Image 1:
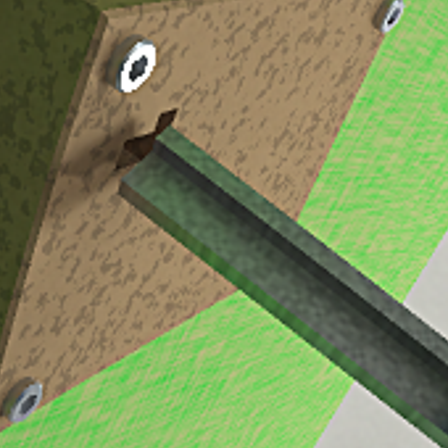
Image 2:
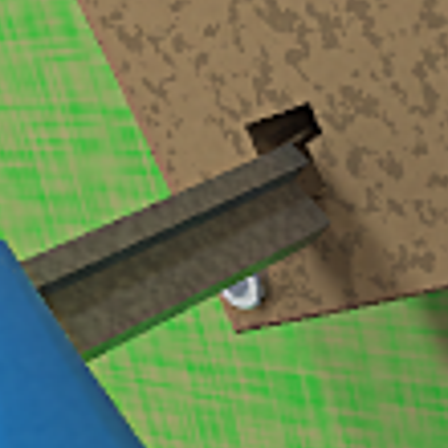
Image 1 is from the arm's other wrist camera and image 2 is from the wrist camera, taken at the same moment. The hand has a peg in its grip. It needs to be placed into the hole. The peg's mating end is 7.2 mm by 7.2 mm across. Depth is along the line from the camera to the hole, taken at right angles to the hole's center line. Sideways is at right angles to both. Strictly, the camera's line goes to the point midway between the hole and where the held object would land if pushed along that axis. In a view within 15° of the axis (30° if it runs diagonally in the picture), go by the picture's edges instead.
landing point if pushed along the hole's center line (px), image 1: x=125, y=154
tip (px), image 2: x=296, y=200
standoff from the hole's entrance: 2.3 mm

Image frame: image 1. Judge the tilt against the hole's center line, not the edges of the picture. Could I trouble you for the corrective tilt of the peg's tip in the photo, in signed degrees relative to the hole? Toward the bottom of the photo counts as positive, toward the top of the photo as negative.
+4°

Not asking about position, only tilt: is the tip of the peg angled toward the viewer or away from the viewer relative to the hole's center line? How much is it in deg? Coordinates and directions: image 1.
toward, 10°

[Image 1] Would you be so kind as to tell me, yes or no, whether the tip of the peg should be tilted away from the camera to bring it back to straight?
Yes
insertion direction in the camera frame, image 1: [-0.81, -0.57, 0.16]
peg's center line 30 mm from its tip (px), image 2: x=78, y=307
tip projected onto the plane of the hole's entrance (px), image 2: x=311, y=190
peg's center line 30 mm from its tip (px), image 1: x=373, y=346

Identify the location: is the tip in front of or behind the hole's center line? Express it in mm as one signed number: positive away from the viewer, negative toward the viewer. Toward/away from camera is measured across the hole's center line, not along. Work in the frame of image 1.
-2.7
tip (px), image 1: x=141, y=165
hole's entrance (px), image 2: x=295, y=157
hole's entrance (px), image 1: x=143, y=147

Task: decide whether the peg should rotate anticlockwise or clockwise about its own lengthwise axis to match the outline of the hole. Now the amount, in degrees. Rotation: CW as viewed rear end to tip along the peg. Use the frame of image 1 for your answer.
clockwise, 26°

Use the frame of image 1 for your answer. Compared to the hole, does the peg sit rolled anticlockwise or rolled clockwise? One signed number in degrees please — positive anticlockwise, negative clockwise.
26
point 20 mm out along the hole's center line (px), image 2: x=148, y=253
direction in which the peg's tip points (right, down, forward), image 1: [-0.79, -0.62, -0.02]

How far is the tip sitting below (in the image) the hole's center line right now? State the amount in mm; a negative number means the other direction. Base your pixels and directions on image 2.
3.1
